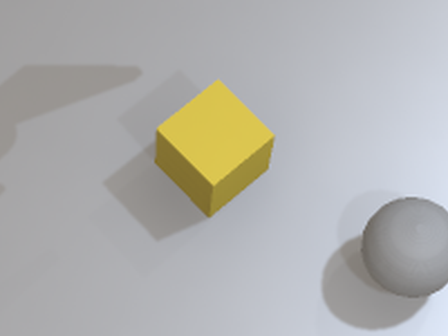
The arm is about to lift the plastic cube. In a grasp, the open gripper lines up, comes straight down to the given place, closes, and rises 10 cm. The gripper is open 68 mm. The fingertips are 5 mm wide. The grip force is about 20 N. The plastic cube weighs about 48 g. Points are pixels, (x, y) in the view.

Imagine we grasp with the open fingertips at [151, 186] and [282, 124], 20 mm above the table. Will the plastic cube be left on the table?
No
